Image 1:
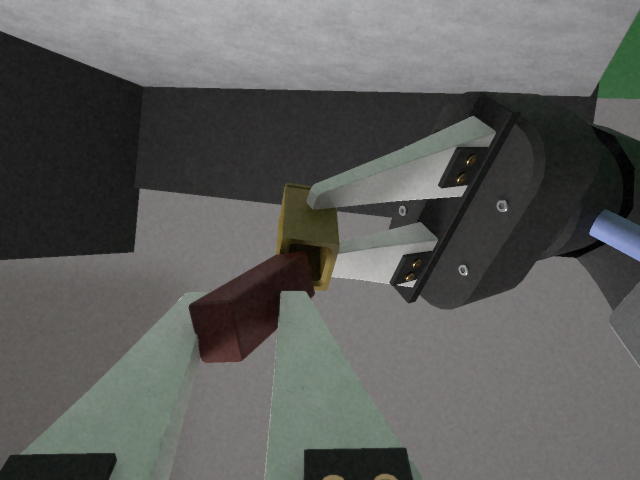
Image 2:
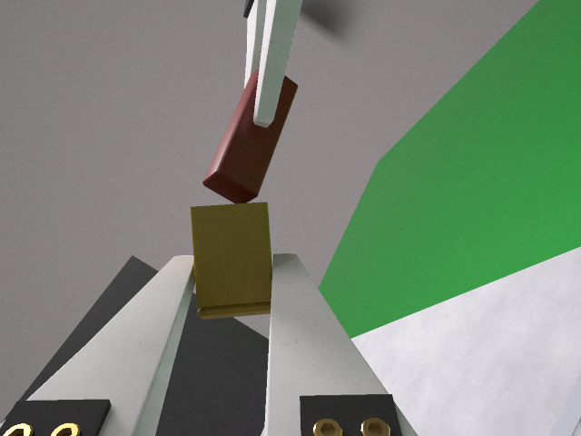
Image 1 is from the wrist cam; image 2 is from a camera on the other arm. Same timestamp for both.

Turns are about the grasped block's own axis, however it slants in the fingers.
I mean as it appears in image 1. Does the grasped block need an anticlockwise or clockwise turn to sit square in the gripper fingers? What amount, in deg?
Clockwise, 11 degrees
